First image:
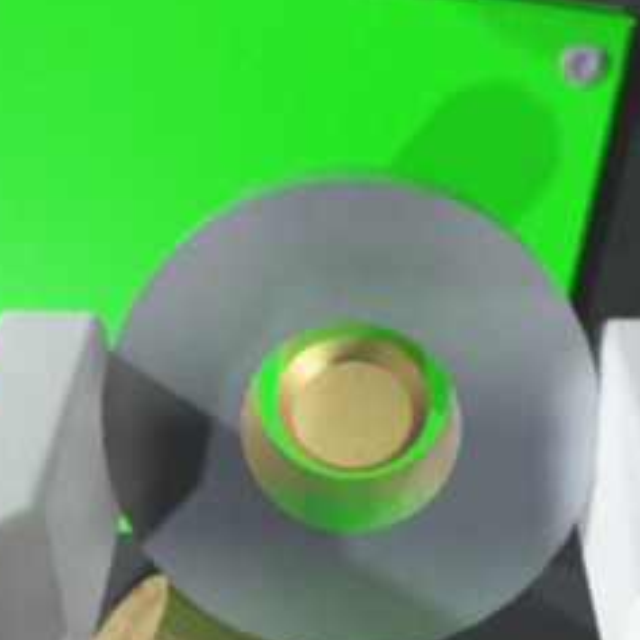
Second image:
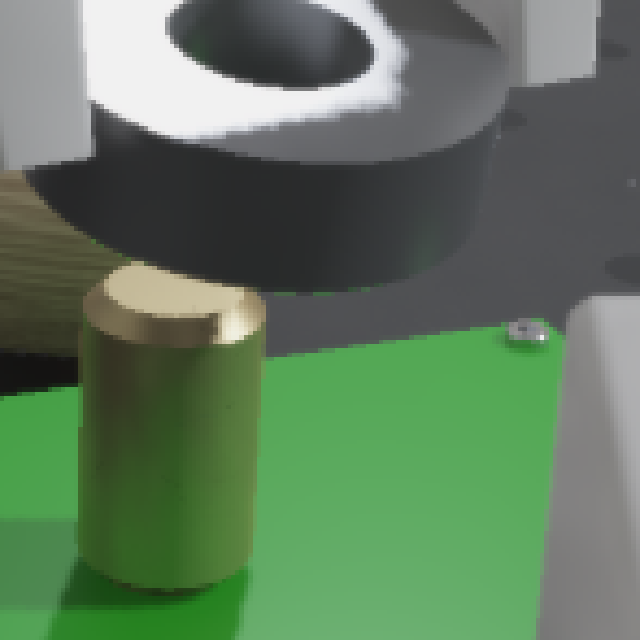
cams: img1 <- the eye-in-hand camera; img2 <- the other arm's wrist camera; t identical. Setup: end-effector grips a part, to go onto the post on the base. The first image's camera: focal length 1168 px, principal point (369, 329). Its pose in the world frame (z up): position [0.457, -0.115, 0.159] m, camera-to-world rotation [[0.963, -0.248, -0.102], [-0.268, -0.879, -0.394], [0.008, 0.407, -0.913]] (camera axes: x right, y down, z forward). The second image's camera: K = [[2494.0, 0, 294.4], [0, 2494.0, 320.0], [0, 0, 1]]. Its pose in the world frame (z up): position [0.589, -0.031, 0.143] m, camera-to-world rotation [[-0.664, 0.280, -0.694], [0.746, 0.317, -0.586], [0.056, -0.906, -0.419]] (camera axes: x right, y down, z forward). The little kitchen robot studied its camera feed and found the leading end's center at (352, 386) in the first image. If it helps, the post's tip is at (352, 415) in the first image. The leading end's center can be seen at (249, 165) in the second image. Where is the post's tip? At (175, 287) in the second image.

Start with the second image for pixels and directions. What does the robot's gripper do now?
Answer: Swing the part's rear end 6° left and 9° away from the camera, pivoting on its leading end. Move the part 5.9 mm left and 9.7 mm away from the camera. Then guide it straight on.
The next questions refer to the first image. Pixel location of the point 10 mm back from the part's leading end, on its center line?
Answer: (351, 422)
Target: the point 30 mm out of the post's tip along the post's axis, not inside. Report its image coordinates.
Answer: (350, 591)
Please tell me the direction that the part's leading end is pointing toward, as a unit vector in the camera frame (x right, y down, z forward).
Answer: [0.00, -0.24, 0.97]
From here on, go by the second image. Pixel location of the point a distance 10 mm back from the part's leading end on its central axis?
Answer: (267, 58)
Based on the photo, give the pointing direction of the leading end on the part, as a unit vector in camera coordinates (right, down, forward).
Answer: [-0.16, 0.82, 0.54]
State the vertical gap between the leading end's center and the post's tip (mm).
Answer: 15.8
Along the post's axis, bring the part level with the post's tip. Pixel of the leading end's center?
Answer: (240, 336)
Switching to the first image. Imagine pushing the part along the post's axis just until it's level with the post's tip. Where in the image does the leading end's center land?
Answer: (353, 315)
